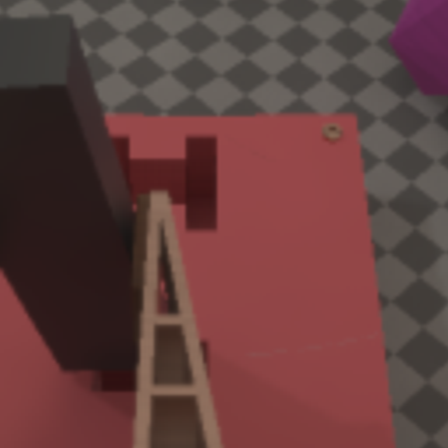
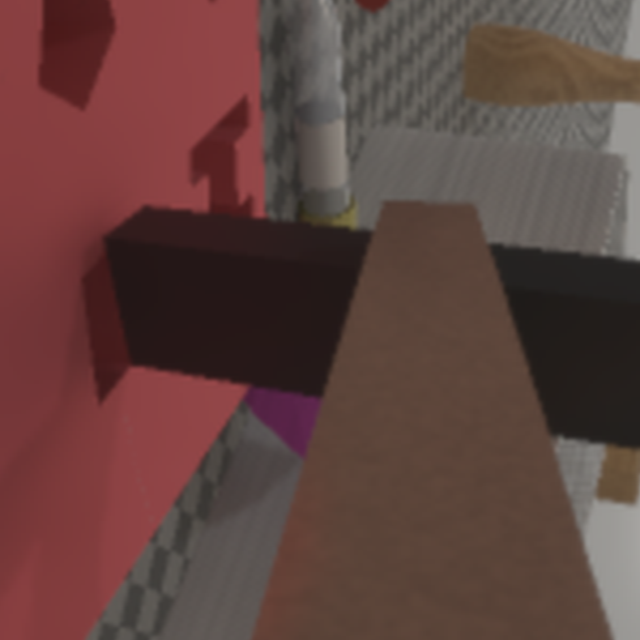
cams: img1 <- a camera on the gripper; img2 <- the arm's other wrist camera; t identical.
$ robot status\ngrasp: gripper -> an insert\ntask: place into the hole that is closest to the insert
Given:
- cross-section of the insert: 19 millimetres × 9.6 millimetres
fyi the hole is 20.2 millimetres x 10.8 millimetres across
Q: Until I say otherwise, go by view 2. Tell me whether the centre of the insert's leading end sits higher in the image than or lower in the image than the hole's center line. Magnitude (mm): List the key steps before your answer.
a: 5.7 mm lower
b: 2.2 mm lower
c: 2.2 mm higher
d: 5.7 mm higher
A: Leading end at x=137, y=285, hole at x=107, y=324
Gap along the axis ≈ 4.2 mm
Pushed straight in, it lands at x=108, y=281
Its miss has a component of 42.4 px toward the top of the picture
Scale that way ≈ 7.5 px/mm
Offset = 42.4 / 7.5 = 5.7 mm
So: d
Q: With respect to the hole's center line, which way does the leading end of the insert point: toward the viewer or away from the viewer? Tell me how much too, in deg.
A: 11° away
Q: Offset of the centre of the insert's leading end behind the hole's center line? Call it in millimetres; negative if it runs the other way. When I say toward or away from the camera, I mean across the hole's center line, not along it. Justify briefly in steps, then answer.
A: View 2: leading end at x=137, y=285, hole at x=107, y=324
View 1: leading end at x=117, y=344, hole at x=150, y=365
Let g be the gap along the axis, d the offset away from view 2's camera, and s the offset downward in view 2
s ≈ -5.7 mm
In view 2 it looks 3.0 mm out along the axis: 0.91 g + 0.42 d + 0.01 s = 3.0
In view 1 it looks -5.5 mm across the axis (right is positive): 0.63 d + 0.78 s = -5.5
Solving: g = 4.1 mm, d = -1.7 mm
So: -1.7
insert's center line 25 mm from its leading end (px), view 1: x=89, y=285
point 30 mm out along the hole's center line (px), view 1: x=144, y=271
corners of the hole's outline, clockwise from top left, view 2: x=117, y=239, x=131, y=365, x=98, y=407, x=81, y=278
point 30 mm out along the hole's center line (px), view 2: x=318, y=359
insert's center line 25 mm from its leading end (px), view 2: x=302, y=309
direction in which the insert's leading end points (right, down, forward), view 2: [-0.91, -0.12, 0.39]
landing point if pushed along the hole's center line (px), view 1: x=118, y=356
